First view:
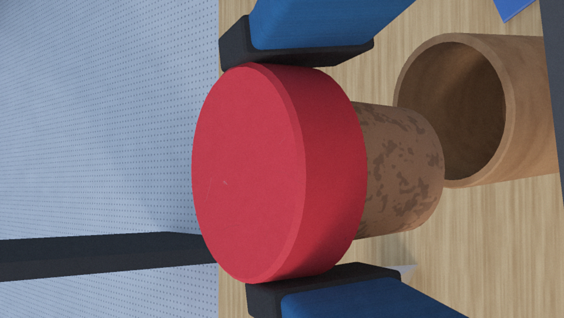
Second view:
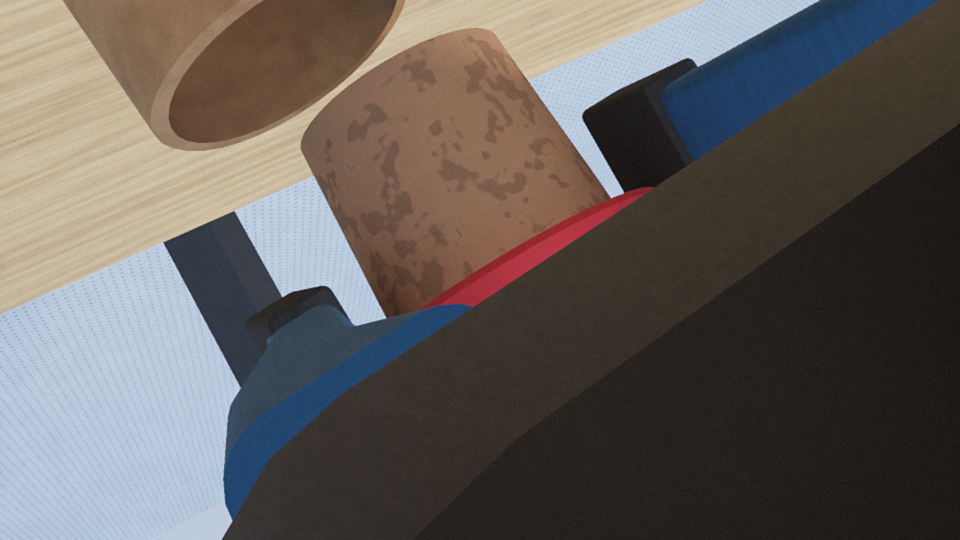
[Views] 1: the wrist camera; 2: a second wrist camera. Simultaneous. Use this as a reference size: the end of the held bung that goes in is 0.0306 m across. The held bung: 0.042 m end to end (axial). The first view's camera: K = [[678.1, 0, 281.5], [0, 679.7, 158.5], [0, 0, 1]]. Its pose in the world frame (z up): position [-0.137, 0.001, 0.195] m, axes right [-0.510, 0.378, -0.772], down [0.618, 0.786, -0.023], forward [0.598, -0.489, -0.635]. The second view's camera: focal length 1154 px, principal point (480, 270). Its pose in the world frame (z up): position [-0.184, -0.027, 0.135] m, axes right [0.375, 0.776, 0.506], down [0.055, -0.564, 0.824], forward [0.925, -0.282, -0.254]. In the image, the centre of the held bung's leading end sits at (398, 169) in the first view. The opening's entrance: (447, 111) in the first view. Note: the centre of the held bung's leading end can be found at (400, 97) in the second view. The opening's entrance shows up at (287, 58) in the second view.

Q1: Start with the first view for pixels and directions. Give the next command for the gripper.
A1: Swing the held bung's tail end 4.4 degrees down in the image and 2.1 degrees toward the camera, pivoting on its leading end. Shift the held bung 12 mm up in the image and 9 mm toward the camera. Then slide it straight in.
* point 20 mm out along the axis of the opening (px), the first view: (382, 115)
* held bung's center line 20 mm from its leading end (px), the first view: (329, 170)
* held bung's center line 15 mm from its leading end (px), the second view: (461, 197)
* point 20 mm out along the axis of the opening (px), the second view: (385, 195)
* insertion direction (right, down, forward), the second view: [-0.58, -0.80, 0.16]
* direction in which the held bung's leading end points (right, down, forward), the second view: [-0.51, -0.85, 0.15]
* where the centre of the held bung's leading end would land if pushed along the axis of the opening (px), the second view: (366, 51)
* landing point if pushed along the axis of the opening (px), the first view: (420, 166)
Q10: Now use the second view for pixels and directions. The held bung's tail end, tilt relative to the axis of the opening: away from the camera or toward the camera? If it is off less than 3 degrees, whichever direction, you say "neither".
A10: neither
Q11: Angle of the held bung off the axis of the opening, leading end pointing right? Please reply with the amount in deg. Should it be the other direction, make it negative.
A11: +4.8
